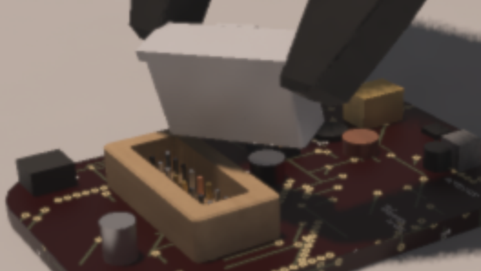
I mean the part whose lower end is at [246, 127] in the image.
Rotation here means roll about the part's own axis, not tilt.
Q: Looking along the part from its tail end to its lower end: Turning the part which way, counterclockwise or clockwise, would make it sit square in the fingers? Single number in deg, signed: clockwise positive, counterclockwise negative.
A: 15

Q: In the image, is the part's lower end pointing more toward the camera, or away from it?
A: away
